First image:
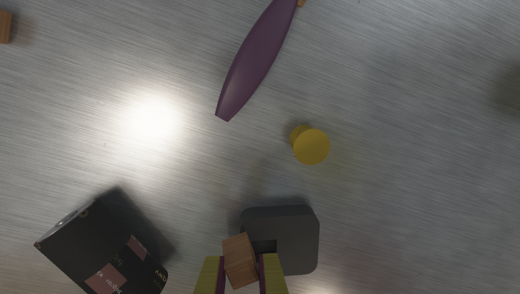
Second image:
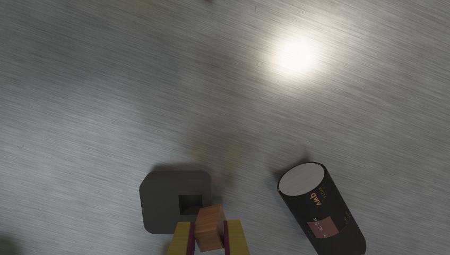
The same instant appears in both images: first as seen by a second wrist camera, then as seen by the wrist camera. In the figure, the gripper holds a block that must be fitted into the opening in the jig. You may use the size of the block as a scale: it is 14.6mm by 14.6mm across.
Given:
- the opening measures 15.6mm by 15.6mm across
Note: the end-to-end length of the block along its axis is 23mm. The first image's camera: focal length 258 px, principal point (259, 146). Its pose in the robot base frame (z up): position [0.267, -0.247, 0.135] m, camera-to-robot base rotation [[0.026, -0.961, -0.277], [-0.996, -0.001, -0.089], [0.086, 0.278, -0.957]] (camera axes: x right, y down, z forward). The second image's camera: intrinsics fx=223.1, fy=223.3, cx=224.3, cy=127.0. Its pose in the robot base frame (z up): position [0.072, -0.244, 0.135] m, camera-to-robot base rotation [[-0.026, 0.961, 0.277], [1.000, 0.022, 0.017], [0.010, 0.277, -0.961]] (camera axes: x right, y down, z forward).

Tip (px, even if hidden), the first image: (238, 245)
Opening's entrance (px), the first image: (263, 251)
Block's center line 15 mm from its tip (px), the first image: (240, 263)
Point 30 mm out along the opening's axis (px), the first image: (270, 292)
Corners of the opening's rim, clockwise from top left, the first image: (250, 241), (276, 239), (276, 261), (251, 263)
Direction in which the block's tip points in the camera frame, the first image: [-0.18, -0.28, 0.94]
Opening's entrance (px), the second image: (190, 205)
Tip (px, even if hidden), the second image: (213, 214)
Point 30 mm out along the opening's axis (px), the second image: (183, 238)
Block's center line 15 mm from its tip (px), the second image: (210, 230)
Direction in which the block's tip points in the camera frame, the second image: [0.09, -0.27, 0.96]
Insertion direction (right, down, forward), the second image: [-0.01, -0.28, 0.96]
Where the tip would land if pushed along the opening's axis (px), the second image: (213, 213)
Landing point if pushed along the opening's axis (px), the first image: (238, 243)

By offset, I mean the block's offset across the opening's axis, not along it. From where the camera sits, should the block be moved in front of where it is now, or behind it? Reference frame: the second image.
in front

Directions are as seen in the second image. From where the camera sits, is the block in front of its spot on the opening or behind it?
behind

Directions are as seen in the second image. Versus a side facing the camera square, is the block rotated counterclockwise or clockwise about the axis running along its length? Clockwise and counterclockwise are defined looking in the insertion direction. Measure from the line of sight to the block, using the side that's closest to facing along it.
Counterclockwise

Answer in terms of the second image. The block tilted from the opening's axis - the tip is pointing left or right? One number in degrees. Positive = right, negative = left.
6

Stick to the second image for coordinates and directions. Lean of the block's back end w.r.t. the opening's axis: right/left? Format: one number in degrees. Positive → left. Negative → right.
6

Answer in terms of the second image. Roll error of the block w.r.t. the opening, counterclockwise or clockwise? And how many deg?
Counterclockwise, 17°

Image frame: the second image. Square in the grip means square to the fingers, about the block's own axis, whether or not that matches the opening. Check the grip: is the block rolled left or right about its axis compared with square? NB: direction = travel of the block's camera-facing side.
Left

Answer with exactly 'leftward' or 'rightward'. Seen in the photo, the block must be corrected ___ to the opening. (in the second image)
leftward

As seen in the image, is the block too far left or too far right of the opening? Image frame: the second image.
Too far right

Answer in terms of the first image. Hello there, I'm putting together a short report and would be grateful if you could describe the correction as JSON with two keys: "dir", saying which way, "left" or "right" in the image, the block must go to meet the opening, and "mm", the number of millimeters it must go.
{"dir": "right", "mm": 14.8}

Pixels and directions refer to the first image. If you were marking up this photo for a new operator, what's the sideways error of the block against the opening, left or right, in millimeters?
Left, 14.8 mm
